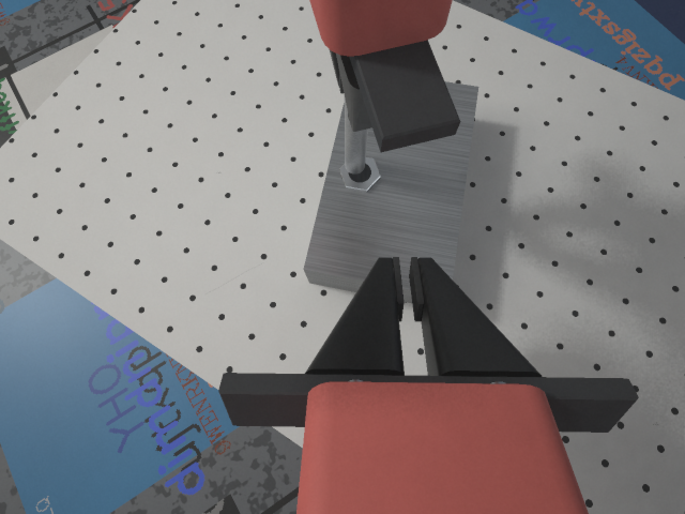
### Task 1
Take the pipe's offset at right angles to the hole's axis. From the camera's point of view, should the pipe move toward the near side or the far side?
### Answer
Toward the near side.
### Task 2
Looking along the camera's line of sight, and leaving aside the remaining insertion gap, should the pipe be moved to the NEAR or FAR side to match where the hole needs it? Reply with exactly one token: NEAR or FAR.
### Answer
NEAR
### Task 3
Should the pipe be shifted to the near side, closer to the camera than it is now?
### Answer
Yes
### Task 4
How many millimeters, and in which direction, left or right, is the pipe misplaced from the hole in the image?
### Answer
2 mm, left
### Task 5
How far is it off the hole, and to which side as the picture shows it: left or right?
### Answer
2 mm to the left
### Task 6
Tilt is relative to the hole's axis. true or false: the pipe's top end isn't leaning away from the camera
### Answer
true
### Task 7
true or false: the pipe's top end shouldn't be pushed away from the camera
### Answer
false
